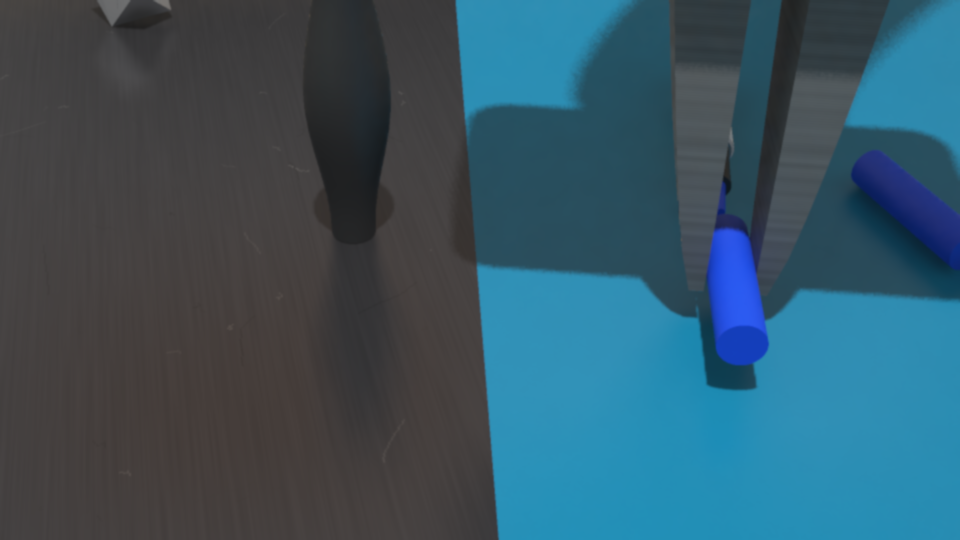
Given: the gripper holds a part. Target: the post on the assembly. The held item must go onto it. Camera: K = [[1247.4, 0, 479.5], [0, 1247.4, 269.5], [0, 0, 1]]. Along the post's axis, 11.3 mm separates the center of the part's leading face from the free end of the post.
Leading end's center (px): [724, 232]
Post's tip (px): [720, 212]
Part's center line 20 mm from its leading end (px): [732, 286]
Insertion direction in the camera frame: [0.10, -0.59, 0.80]
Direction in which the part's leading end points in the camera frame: [0.07, -0.59, 0.80]
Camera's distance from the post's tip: 29.6 cm
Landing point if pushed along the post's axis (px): [721, 204]
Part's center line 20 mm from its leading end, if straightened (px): [730, 286]

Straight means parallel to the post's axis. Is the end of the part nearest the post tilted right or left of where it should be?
left
